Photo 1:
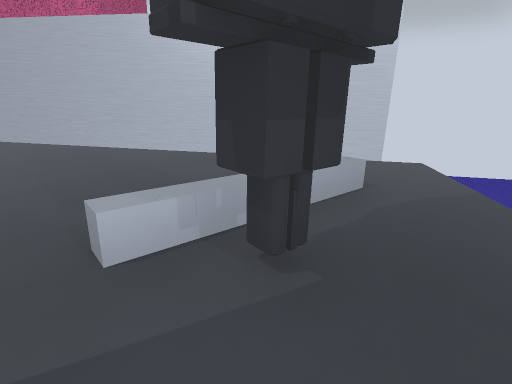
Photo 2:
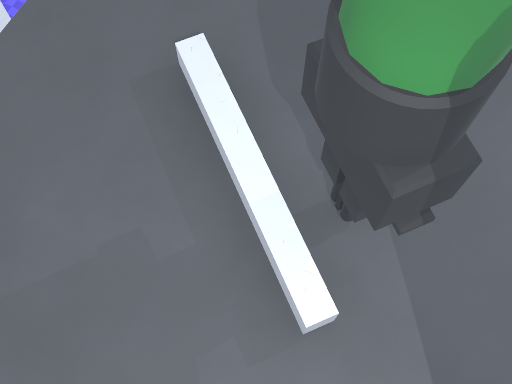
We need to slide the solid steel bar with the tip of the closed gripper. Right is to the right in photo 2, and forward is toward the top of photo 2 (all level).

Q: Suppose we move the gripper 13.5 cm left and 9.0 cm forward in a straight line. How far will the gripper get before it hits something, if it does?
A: About 6.3 cm
